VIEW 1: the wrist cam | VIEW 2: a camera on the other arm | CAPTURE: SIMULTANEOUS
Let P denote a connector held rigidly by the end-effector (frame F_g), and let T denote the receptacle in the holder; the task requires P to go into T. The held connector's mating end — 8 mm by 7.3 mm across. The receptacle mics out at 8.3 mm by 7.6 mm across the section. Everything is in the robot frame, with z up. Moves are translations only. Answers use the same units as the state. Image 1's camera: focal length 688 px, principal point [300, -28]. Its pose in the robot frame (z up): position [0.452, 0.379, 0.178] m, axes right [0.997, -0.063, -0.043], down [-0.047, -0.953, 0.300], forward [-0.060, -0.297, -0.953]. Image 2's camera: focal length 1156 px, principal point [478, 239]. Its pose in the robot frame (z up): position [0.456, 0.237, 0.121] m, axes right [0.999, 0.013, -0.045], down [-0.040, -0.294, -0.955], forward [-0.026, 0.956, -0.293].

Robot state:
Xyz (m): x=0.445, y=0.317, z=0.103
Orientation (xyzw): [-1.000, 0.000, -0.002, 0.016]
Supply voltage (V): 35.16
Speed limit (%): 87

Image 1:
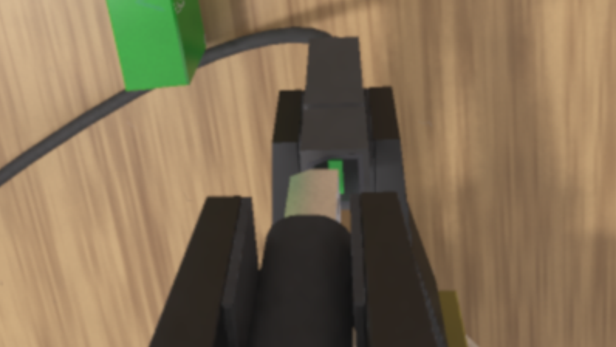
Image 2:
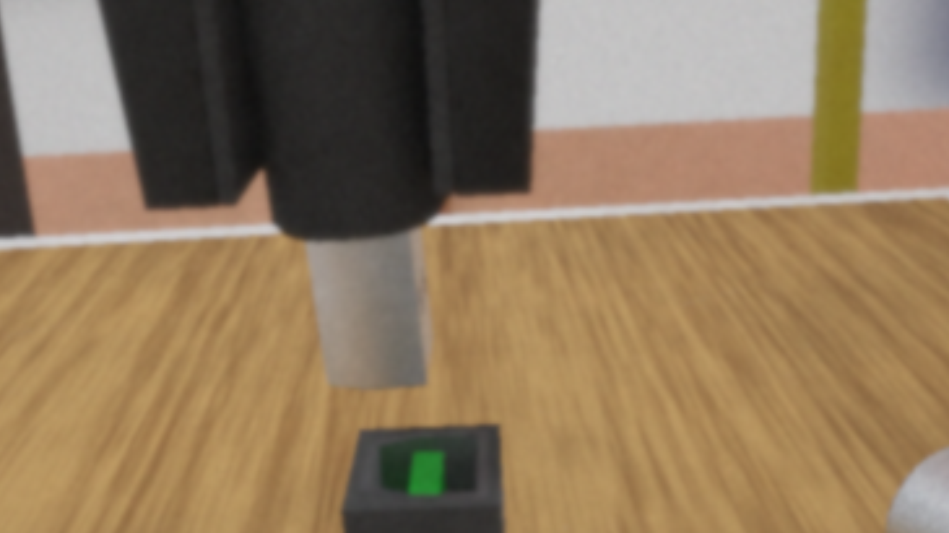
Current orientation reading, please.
[-1.000, 0.000, -0.002, 0.016]
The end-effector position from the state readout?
x=0.445, y=0.317, z=0.103
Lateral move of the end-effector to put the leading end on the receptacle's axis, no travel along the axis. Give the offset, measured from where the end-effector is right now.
x=0.003, y=-0.003, z=0.000
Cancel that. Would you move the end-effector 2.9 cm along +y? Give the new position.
x=0.445, y=0.346, z=0.103
